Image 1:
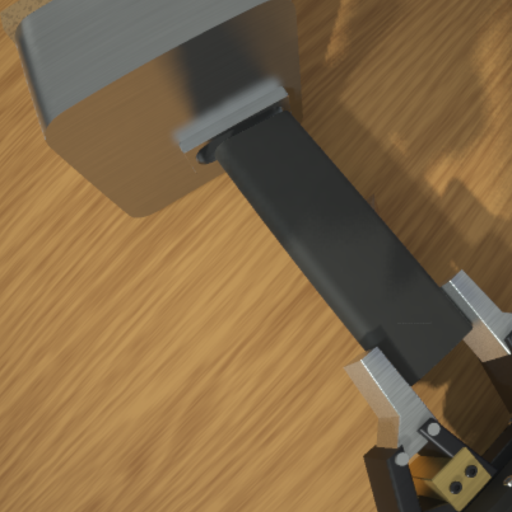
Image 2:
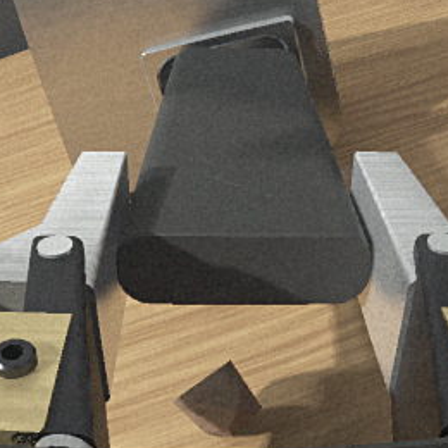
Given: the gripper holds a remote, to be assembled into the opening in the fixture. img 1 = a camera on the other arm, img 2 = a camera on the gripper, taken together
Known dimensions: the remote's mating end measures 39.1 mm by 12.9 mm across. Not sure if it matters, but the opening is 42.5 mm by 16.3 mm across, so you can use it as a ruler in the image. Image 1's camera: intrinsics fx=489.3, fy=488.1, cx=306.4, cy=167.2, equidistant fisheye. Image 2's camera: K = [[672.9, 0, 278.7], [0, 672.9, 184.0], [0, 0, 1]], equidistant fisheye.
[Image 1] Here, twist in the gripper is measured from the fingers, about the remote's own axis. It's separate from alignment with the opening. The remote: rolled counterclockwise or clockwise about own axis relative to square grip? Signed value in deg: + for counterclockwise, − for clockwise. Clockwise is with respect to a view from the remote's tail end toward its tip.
0

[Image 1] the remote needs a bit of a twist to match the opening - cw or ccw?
ccw

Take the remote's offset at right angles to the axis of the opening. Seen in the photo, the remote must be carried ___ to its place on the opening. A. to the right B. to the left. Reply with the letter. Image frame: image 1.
B

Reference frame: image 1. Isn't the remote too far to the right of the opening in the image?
Yes

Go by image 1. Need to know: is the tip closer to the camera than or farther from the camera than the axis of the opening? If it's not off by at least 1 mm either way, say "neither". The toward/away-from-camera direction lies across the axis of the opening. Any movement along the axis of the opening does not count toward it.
neither

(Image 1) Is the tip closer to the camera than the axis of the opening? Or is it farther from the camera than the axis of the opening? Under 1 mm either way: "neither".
neither

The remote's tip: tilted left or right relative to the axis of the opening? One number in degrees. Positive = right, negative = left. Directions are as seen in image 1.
-5

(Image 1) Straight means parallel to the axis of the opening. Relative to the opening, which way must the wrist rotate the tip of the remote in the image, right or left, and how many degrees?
Right, 5 degrees

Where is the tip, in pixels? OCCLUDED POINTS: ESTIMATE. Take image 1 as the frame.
(252, 133)

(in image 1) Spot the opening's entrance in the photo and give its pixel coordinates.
(241, 136)

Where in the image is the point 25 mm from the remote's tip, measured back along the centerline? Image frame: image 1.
(287, 176)

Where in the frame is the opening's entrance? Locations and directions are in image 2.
(223, 71)

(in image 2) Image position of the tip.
(236, 67)

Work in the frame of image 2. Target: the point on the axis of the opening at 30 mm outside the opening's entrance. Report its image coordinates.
(212, 102)

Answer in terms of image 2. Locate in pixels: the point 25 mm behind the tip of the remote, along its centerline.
(237, 90)

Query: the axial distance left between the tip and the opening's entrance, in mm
2.3

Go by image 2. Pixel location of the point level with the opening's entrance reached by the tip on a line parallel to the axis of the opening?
(236, 65)

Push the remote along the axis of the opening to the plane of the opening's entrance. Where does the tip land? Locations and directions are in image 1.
(250, 129)

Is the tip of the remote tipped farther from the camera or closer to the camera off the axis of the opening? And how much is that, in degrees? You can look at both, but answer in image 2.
3 degrees farther

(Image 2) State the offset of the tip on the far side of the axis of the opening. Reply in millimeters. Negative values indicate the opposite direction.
-3.2

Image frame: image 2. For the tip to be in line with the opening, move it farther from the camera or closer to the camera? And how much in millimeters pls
3.2 mm farther
